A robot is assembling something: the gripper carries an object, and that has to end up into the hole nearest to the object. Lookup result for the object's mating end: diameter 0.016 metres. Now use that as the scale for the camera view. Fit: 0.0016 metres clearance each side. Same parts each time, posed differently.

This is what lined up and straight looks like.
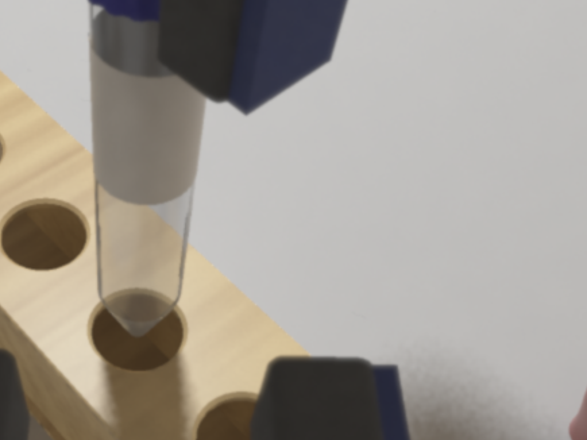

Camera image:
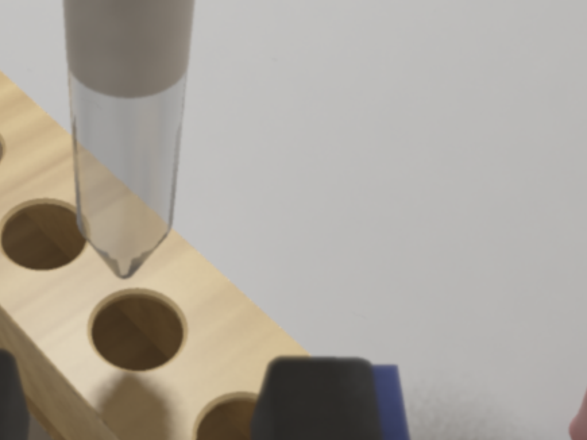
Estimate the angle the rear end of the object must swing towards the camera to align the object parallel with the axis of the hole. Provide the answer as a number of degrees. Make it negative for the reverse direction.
0

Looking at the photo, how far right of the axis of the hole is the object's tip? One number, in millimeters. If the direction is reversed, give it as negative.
-3.0

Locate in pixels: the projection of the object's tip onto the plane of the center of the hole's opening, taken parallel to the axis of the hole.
(122, 330)

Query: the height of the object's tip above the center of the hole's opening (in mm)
20.2
